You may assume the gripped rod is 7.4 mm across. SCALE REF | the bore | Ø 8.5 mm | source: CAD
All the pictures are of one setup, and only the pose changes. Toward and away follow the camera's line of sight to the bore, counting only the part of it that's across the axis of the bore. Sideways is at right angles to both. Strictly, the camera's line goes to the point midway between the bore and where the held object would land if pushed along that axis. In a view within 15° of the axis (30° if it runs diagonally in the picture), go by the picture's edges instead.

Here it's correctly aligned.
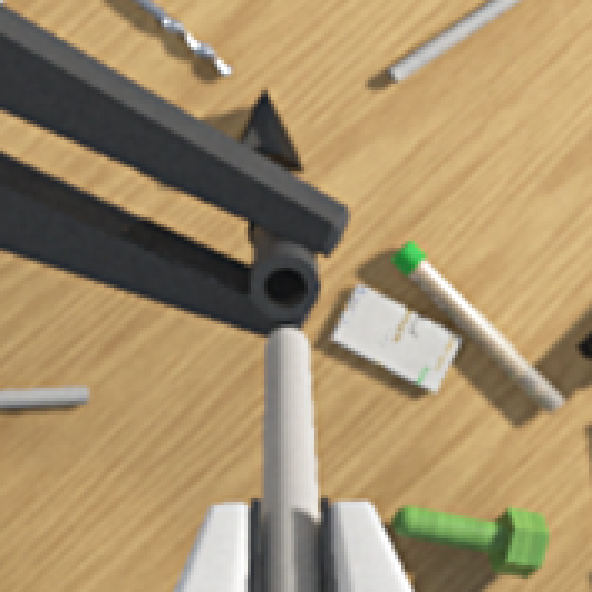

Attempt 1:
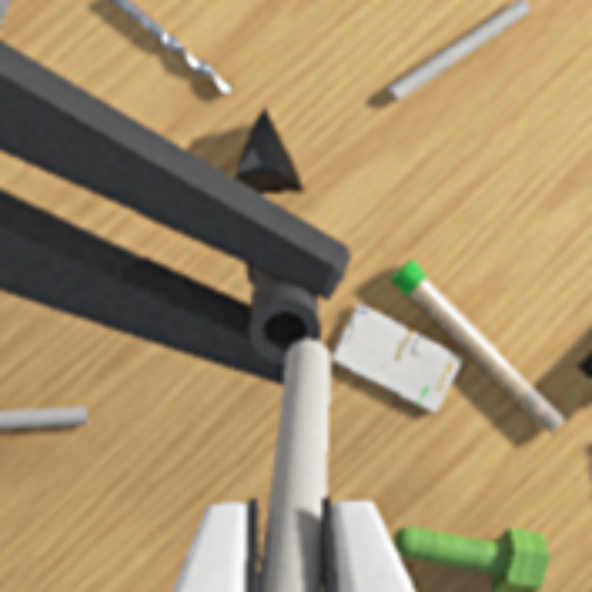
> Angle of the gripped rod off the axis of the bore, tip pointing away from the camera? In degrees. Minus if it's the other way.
2
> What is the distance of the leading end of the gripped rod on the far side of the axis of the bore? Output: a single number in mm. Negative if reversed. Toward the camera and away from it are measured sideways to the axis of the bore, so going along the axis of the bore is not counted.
-4
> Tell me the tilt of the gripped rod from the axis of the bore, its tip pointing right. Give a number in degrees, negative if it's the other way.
3
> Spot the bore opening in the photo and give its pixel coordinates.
(285, 332)

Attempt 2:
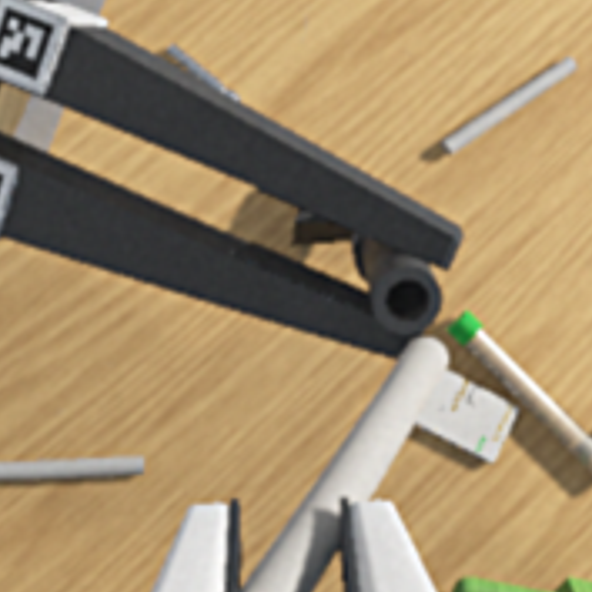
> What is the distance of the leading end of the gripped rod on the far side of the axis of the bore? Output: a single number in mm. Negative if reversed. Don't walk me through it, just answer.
2
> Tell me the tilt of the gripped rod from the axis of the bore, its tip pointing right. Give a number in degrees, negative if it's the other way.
22
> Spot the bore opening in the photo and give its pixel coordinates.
(407, 300)

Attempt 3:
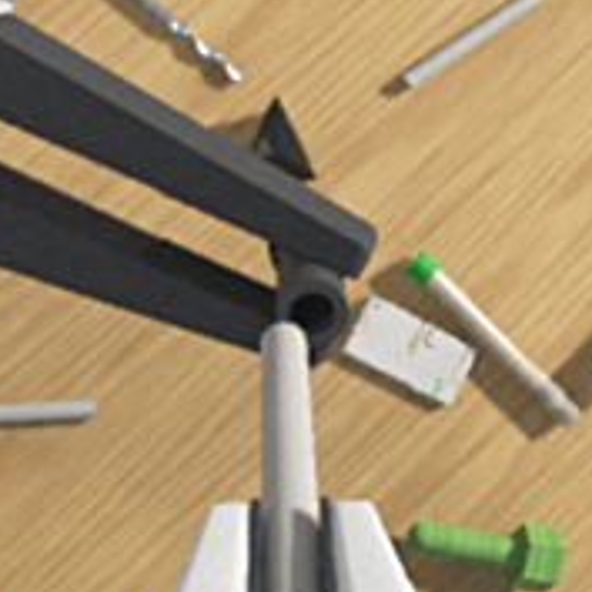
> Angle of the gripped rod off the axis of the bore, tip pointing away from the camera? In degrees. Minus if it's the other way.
-1
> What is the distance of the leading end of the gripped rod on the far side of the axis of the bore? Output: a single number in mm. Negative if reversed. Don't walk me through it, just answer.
-1
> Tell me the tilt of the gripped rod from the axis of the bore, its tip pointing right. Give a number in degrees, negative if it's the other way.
0
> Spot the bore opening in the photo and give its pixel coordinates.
(312, 313)

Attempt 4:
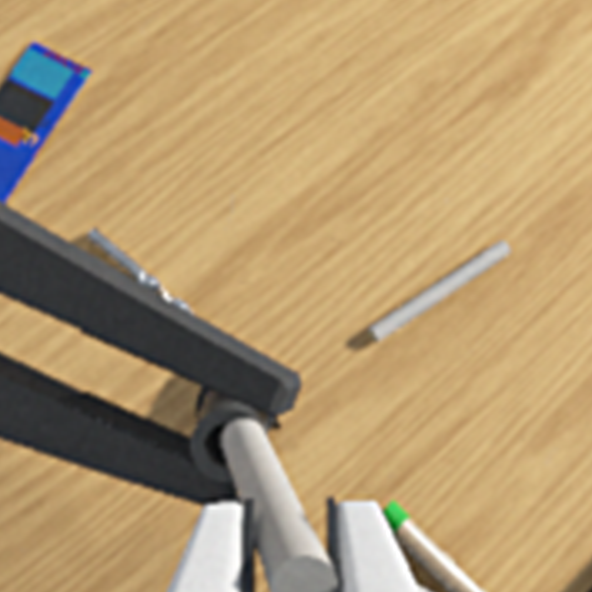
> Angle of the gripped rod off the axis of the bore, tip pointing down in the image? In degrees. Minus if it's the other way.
0
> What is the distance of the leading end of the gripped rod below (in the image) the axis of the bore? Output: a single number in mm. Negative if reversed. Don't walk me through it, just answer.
-2
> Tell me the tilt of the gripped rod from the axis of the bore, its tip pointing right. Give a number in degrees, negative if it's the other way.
-7
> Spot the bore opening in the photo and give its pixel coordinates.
(228, 446)

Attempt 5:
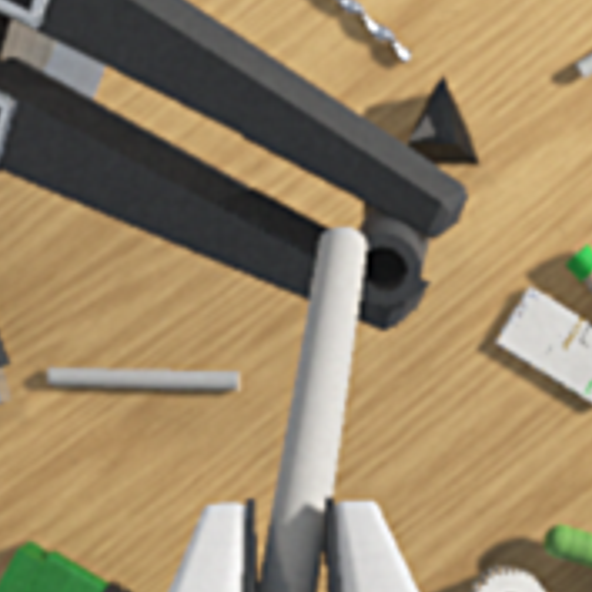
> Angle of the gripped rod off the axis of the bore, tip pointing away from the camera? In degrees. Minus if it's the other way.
-19
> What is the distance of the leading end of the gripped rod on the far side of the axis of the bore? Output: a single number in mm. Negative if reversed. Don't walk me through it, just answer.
-7
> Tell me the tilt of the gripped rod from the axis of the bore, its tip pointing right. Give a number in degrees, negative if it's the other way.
-9
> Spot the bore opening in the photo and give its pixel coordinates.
(383, 269)
